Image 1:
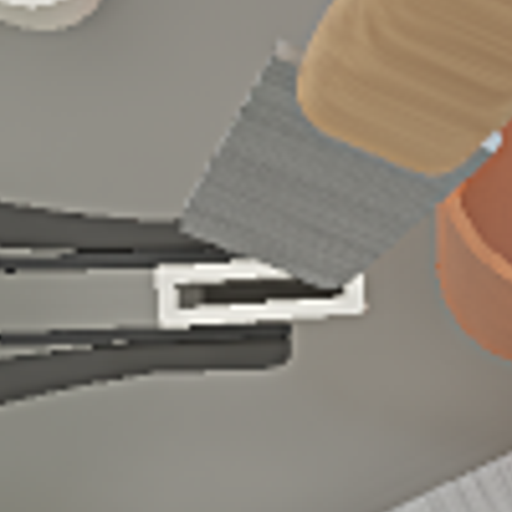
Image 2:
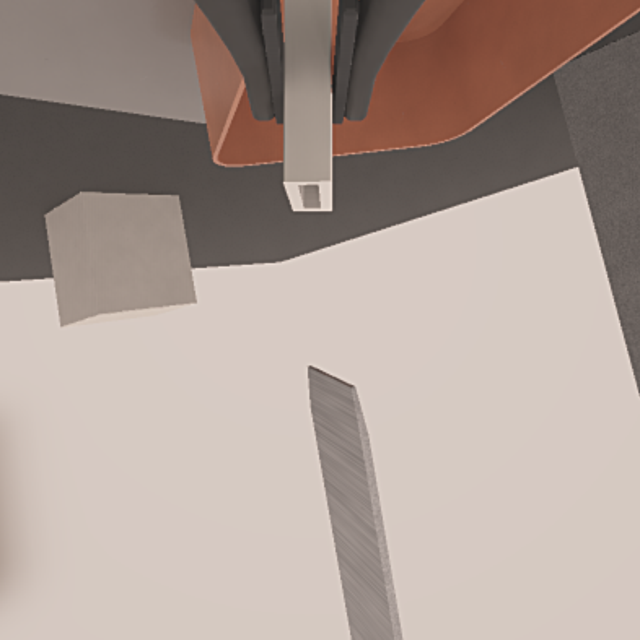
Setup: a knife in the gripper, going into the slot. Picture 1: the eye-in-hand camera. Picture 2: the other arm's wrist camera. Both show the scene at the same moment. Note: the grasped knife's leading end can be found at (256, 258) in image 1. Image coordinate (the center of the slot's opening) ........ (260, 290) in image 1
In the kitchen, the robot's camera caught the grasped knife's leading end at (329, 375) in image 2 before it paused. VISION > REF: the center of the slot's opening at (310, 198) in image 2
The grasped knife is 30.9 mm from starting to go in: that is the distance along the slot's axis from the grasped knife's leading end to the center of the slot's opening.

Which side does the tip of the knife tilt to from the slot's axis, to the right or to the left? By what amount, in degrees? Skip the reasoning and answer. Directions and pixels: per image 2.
9° left
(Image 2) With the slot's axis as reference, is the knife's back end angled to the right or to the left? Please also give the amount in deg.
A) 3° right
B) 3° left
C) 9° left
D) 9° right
D
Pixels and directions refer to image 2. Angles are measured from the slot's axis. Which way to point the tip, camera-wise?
Away from the camera.
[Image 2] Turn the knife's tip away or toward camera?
away
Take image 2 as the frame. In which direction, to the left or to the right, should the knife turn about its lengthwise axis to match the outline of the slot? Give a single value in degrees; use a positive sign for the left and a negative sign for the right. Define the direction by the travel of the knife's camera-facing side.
26
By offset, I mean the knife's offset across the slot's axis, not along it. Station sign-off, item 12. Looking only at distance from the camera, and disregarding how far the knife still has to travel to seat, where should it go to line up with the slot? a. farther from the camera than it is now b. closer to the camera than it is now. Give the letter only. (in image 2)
b
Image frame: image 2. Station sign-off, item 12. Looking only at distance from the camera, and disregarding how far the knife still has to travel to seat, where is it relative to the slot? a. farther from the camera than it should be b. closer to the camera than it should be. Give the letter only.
a
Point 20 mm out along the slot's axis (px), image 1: (251, 288)
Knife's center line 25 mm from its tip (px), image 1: (297, 208)
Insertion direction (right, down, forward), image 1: [-0.14, -0.03, 0.99]
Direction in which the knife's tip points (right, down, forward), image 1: [-0.35, 0.15, 0.92]
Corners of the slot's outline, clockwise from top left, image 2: (297, 184), (318, 184), (321, 208), (303, 209)
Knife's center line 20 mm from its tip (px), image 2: (348, 485)
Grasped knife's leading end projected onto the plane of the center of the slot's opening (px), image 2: (328, 199)
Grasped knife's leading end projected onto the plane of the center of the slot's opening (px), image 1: (271, 264)
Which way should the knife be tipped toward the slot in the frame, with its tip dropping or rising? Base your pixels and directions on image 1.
rising
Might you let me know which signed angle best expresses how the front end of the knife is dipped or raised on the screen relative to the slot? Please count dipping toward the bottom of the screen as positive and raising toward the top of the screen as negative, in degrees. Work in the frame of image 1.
+10°
